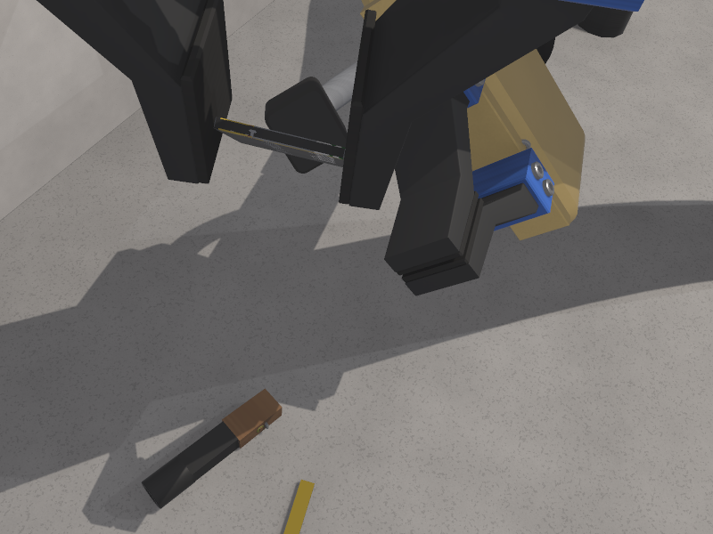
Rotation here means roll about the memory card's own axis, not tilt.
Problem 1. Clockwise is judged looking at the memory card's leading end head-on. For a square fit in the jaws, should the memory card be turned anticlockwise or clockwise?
Clockwise
